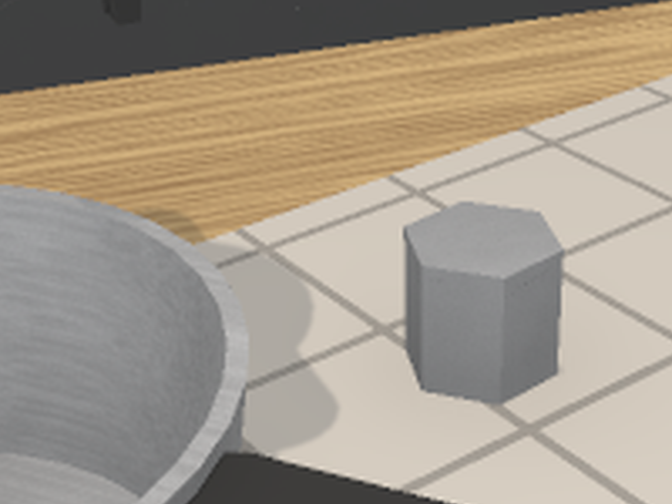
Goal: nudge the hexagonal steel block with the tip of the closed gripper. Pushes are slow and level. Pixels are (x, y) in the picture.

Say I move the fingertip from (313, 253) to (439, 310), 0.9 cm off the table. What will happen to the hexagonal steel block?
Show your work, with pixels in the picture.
In the picture, it goes mostly right.
The center of mass is at (481, 301). Projected to the push's height, it's at (480, 328).
The push's line passes through the center of mass.
Pushing right, through the center of mass, slides it with almost no turn.
Answer: It slides along with almost no turn.
